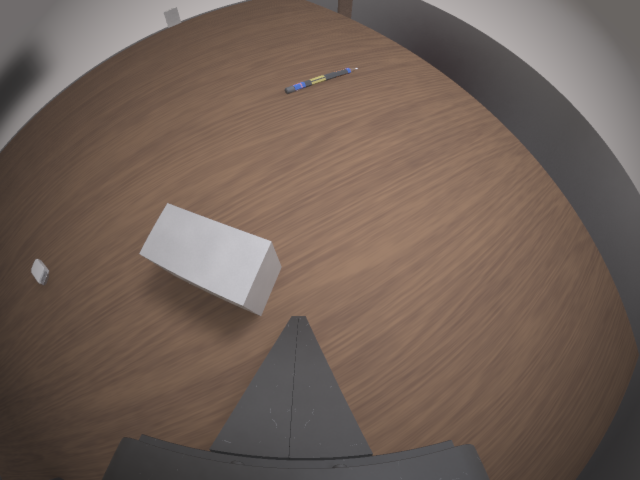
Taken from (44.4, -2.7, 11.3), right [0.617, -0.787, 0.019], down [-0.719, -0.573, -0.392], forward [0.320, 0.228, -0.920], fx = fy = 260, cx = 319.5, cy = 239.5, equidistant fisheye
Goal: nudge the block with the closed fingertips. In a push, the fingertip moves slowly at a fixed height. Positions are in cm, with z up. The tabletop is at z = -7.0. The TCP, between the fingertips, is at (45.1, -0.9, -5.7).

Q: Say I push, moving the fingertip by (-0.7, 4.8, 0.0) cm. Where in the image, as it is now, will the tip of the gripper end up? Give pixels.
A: (238, 282)

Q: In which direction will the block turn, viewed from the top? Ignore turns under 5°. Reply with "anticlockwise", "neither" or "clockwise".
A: neither
